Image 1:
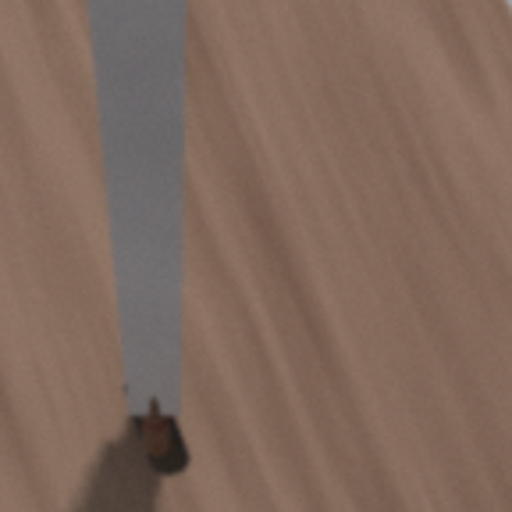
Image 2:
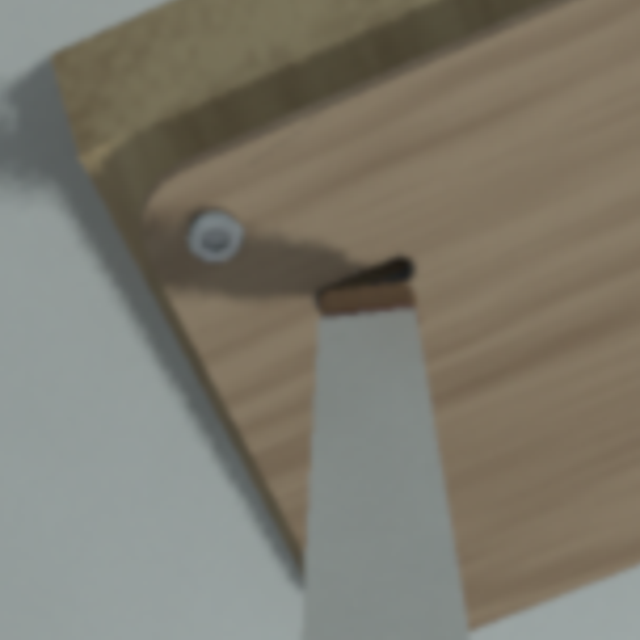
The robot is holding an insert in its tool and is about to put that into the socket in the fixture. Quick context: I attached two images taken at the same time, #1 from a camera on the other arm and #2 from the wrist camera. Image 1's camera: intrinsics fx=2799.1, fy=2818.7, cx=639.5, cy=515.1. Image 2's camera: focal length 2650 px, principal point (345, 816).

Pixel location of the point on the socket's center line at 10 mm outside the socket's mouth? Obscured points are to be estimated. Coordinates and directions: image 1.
(149, 331)
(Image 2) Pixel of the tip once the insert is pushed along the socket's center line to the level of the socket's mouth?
(364, 285)
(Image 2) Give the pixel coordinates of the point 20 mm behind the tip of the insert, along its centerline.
(375, 439)
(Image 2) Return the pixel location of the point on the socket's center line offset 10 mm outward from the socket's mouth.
(378, 349)
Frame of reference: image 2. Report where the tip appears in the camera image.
(367, 295)
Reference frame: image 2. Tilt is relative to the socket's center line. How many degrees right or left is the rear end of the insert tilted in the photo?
4° left.
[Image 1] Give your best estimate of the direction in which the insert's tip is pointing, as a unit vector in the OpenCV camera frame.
[-0.13, 0.47, 0.87]
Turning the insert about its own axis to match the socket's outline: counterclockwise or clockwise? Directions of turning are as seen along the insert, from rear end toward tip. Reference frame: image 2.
Counterclockwise
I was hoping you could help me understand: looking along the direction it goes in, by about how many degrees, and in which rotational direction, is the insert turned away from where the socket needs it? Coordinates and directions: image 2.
16° clockwise
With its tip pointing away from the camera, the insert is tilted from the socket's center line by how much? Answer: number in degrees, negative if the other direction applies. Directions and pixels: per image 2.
-1
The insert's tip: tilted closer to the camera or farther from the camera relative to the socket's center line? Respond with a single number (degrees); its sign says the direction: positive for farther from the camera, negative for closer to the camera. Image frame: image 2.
-1
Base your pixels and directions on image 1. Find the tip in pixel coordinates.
(155, 407)
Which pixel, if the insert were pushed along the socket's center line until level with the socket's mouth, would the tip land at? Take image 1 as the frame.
(156, 422)
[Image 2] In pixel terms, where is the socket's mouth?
(364, 285)
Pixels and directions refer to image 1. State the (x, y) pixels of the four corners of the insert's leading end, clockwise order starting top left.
(141, 358), (167, 358), (169, 457), (143, 458)
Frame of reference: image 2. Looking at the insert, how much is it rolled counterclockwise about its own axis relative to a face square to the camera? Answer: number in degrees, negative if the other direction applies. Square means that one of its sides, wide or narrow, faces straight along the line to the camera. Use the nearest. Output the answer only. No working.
3
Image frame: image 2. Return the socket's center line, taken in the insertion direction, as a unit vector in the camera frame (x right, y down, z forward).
[-0.09, -0.64, 0.77]
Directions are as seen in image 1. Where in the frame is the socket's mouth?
(156, 422)
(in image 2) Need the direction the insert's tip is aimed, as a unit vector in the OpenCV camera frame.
[-0.02, -0.66, 0.75]
